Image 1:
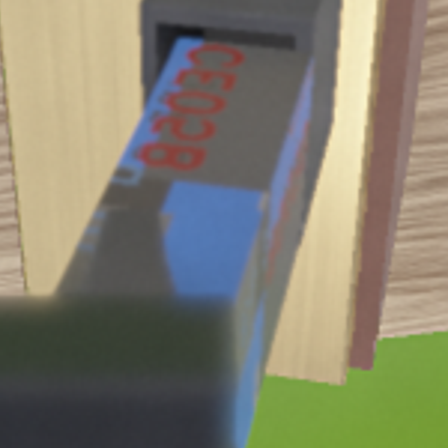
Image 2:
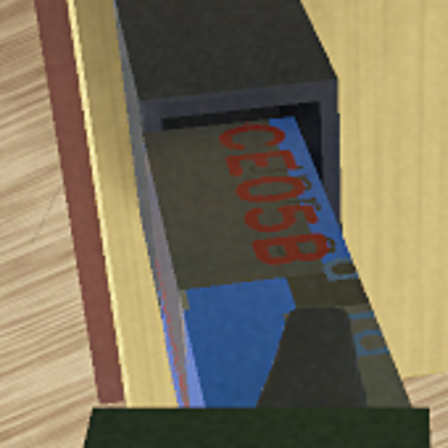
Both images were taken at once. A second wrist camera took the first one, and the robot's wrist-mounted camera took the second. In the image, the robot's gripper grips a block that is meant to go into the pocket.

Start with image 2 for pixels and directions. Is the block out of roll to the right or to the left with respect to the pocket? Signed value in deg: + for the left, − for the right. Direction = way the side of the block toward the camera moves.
-0.5

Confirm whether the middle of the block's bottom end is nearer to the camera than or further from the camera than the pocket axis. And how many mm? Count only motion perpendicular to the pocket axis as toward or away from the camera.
0.8 mm nearer

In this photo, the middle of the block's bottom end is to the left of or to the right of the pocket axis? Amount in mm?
2.8 mm left

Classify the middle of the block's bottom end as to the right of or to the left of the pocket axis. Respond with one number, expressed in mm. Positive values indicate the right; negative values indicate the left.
-2.8
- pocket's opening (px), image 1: (223, 132)
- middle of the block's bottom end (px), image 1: (242, 145)
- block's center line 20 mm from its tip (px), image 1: (209, 236)
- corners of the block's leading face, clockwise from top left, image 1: (179, 37), (313, 52), (300, 243), (179, 227)
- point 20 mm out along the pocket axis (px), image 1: (188, 220)
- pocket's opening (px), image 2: (249, 225)
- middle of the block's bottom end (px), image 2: (226, 236)
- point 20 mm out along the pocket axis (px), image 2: (281, 325)
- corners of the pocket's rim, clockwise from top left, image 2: (161, 118), (320, 100), (327, 319), (185, 339)
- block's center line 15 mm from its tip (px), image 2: (248, 311)
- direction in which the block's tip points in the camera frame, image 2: [-0.22, -0.62, 0.75]
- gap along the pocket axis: 2.2 mm
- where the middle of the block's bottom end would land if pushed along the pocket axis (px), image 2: (224, 227)
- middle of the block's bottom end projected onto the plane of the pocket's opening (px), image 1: (245, 136)

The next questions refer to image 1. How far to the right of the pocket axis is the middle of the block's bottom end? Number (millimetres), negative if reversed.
2.8
